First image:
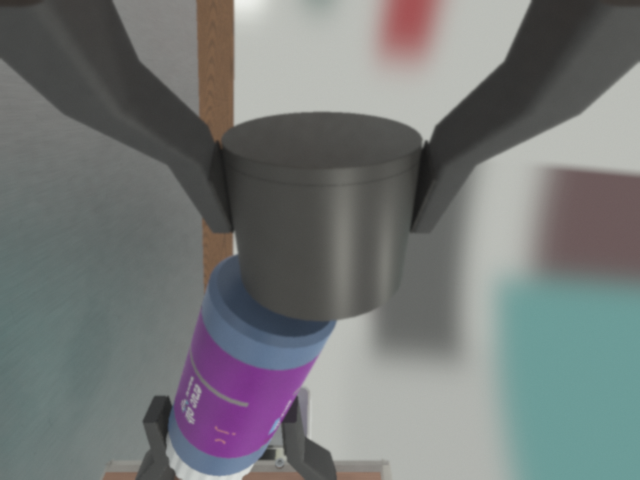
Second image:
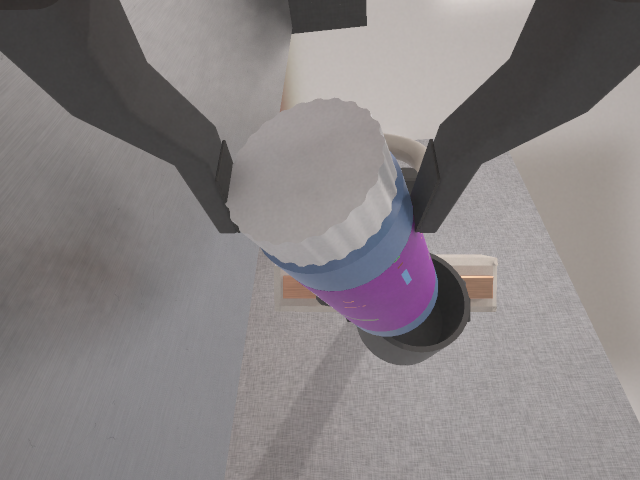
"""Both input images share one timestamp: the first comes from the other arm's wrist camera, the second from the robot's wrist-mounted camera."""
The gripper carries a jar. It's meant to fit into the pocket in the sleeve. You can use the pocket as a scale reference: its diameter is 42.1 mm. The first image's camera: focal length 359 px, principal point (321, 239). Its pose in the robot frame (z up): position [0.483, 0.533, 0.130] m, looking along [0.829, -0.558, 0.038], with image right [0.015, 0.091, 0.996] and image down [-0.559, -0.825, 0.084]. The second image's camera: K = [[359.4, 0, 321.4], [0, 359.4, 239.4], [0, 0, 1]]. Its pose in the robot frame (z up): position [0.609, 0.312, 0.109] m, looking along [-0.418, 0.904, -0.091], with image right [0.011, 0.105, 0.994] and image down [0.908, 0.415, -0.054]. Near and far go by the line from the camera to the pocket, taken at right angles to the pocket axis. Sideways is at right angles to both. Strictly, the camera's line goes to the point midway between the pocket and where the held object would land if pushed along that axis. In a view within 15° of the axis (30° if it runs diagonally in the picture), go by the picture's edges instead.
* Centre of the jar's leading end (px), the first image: (278, 289)
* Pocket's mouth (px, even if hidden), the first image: (321, 263)
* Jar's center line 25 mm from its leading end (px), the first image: (255, 343)
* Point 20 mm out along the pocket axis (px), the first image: (321, 314)
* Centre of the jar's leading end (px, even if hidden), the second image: (388, 288)
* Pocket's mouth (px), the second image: (415, 297)
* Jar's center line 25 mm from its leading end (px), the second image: (372, 266)
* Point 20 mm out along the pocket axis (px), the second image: (426, 281)
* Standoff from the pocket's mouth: 8.4 mm
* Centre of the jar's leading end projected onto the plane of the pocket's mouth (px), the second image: (385, 294)
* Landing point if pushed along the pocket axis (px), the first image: (276, 266)
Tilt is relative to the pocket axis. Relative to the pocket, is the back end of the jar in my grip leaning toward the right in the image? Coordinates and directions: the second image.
No
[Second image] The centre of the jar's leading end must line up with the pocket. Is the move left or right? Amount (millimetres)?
11.6 mm right
